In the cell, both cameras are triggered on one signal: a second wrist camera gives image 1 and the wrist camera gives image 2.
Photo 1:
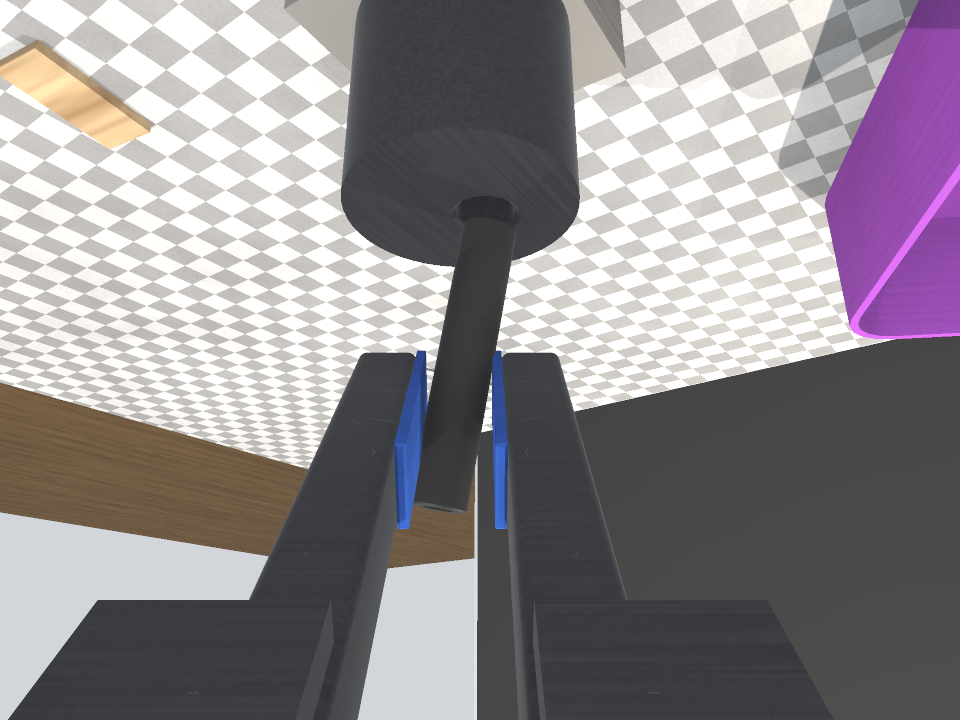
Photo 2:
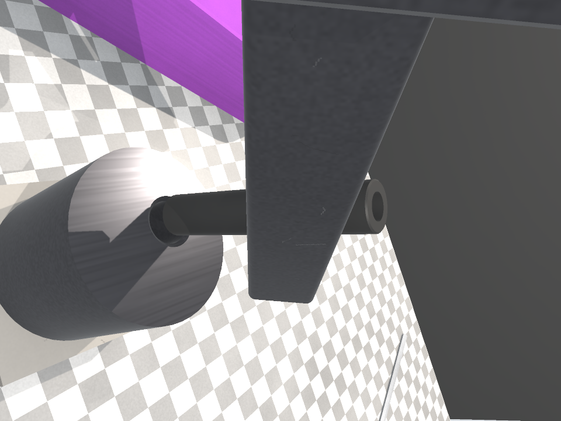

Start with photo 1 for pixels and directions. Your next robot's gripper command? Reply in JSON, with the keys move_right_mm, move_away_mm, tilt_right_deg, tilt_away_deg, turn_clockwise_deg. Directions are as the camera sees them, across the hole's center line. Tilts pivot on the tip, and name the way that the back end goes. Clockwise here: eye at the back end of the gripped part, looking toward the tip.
{"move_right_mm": -0.9, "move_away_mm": 0.3, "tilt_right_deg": 10, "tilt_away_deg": -8, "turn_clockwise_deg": 0}
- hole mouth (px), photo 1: x=485, y=216
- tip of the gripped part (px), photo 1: x=489, y=230
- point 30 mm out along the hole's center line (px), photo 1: x=485, y=349
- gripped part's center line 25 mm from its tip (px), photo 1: x=467, y=346
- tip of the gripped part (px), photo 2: x=178, y=214
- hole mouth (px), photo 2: x=170, y=221
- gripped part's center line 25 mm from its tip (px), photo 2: x=251, y=211
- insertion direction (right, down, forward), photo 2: [-0.77, 0.24, 0.58]
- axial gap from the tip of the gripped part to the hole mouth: 3.6 mm
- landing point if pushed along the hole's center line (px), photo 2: x=170, y=218
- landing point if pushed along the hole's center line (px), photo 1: x=489, y=215
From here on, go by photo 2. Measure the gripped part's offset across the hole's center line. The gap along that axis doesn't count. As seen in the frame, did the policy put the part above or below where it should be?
Above
